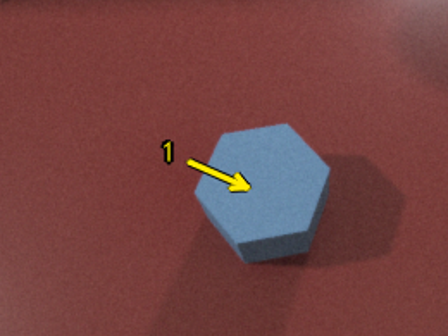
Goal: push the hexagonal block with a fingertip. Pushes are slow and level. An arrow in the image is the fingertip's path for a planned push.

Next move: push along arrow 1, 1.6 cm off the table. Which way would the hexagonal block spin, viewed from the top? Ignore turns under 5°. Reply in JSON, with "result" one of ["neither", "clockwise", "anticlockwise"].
{"result": "neither"}
